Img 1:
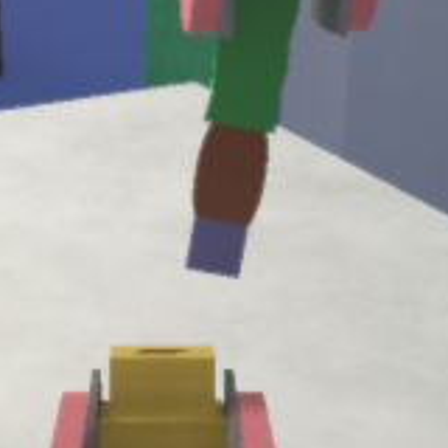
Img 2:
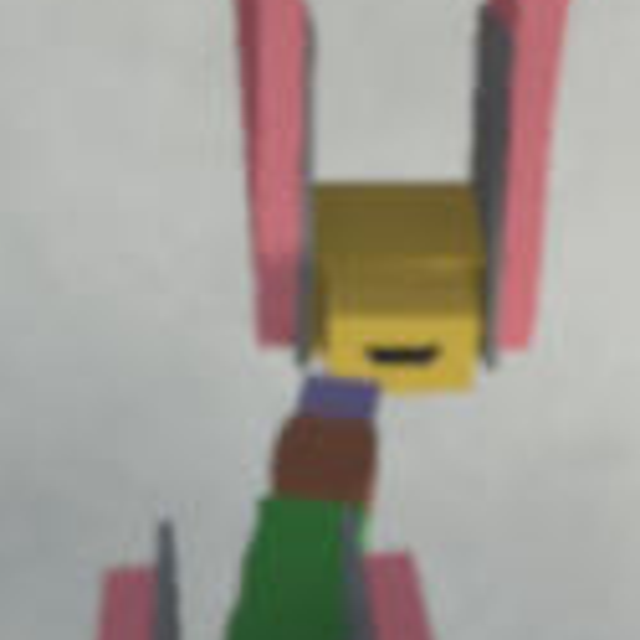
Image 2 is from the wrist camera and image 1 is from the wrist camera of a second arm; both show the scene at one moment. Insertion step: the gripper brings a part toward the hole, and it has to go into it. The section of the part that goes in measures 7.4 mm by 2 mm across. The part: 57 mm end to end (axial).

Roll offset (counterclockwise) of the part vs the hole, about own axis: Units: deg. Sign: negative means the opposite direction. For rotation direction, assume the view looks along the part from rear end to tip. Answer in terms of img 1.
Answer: 0.0
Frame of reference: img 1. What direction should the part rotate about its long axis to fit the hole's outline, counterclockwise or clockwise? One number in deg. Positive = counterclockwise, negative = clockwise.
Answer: 0.0
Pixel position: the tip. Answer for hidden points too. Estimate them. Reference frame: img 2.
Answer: [343, 384]
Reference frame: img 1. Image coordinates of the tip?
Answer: [211, 273]
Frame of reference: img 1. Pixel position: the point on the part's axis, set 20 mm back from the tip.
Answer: [239, 125]
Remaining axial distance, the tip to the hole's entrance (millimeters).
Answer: 11 mm
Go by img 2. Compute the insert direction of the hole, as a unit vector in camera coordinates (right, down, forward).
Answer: [-0.07, -0.57, 0.82]
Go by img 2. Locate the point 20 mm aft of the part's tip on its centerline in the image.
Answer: [312, 524]
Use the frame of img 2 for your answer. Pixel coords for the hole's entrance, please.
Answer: [402, 355]
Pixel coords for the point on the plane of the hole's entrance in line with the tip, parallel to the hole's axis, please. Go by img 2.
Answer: [336, 316]
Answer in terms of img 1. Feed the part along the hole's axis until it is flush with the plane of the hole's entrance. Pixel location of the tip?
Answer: [211, 357]
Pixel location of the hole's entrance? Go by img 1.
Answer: [162, 351]
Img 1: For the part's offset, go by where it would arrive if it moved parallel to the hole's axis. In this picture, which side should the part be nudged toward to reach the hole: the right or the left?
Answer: It should be nudged toward the left.
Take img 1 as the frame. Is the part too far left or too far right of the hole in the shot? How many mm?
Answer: Right, 7 mm
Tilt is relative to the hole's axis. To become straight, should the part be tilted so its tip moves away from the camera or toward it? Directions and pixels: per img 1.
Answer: It should be tilted so its tip moves away from the camera.
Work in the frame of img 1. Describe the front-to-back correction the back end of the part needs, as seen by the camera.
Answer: Leaning toward the camera
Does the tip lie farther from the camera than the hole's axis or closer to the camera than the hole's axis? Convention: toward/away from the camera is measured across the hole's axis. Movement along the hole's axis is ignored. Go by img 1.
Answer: closer
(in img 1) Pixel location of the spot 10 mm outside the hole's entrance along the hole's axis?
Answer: [162, 279]
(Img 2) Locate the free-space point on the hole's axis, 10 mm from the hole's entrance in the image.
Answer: [411, 415]
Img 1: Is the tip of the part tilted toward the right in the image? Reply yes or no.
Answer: no
